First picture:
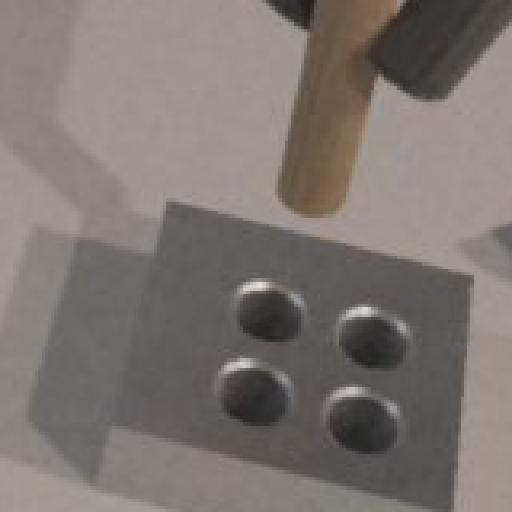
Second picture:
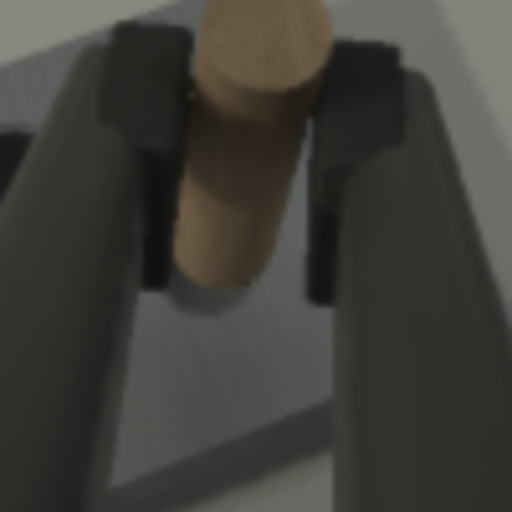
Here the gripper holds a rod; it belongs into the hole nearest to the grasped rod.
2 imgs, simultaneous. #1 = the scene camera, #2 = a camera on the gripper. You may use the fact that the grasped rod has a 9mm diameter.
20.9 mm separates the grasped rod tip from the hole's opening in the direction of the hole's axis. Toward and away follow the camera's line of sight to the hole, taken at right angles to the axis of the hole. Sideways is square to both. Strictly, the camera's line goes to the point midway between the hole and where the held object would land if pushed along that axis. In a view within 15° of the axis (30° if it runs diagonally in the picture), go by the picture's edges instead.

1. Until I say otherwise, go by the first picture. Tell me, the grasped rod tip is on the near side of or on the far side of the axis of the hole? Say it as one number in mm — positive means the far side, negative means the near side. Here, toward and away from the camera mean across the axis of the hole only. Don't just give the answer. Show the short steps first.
The first picture: tip at x=311, y=191, hole at x=269, y=312
The second picture: tip at x=222, y=238, hole at x=206, y=259
Let g be the gap along the axis, d the offset away from the first picture's camera, and s the offset to the right in the first picture
s ≈ 0.1 mm
In the first picture it looks 16.7 mm out along the axis: 0.66 g + 0.75 d = 16.7
In the second picture it looks 1.9 mm out along the axis: 0.26 g - 0.9 d - 0.35 s = 1.9
Solving: g = 20.9 mm, d = 3.9 mm
=> 3.9
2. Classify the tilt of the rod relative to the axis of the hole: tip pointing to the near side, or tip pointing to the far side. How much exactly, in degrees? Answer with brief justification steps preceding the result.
If it were straight, the rod would be seen about 46° from end-on
It's seen about 42° from end-on
Its top leans 46 - 42 = 4° to the near side, so its tip points to the far side
=> 4 degrees to the far side
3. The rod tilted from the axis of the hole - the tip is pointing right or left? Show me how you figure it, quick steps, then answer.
Tip at x=311, y=191
30 mm back along its center line: x=350, y=25
If it were straight, that would be at x=368, y=20
The difference has a component of 15.9 px left
At about 8.59 px/mm, that's 15.9 / 8.59 = 1.9 mm
Its top leans asin(1.9 / 30) = 4° that way, so its tip points right
=> Right
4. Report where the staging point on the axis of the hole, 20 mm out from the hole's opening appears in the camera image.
x=302, y=215
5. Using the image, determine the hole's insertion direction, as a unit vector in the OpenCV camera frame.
[-0.08, 0.68, 0.73]
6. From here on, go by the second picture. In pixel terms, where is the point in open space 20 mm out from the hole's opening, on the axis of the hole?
x=211, y=199
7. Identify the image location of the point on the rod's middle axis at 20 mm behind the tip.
x=241, y=149
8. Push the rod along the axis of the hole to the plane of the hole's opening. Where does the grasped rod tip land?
x=216, y=297
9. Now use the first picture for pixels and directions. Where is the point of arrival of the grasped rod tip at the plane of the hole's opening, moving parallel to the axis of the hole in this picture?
x=276, y=293
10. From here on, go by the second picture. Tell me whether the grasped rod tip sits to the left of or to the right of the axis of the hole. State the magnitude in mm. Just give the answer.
0.9 mm right
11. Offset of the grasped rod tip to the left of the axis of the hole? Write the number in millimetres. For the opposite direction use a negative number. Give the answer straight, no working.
-0.9
